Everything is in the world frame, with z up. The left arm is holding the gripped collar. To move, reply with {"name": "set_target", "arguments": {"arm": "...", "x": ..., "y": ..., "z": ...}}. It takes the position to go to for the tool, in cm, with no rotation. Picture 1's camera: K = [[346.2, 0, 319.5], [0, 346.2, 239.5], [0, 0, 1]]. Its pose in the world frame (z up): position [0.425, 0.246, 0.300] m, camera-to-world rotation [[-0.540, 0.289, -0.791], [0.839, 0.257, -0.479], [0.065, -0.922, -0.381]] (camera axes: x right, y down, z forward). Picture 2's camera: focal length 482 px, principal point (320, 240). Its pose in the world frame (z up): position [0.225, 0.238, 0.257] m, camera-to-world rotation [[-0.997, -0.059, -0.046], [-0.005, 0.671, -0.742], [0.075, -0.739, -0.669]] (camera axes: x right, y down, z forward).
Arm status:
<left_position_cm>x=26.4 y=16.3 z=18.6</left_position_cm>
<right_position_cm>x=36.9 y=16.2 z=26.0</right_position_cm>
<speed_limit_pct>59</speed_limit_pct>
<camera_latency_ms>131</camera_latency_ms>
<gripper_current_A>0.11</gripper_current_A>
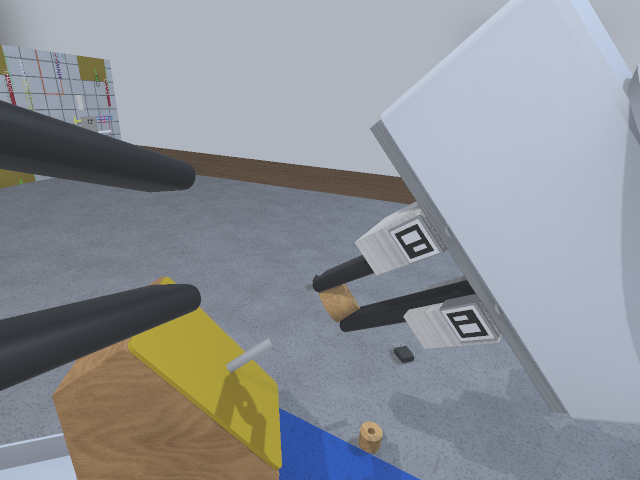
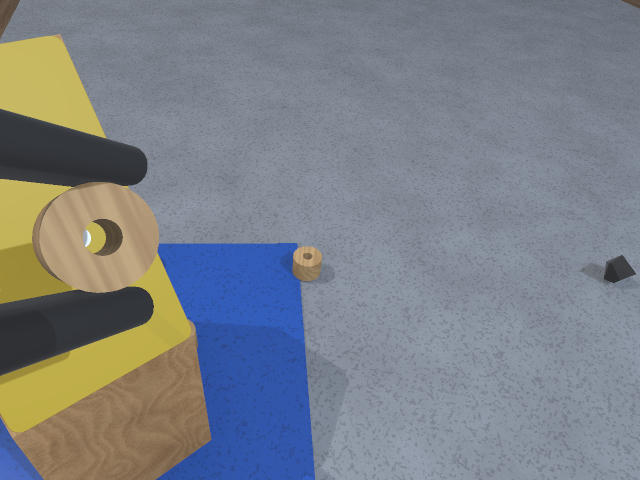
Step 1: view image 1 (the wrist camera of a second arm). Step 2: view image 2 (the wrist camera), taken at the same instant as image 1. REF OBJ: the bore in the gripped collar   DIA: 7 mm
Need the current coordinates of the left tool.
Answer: x=26.4 y=16.3 z=18.6
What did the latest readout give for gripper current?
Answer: 0.11 A
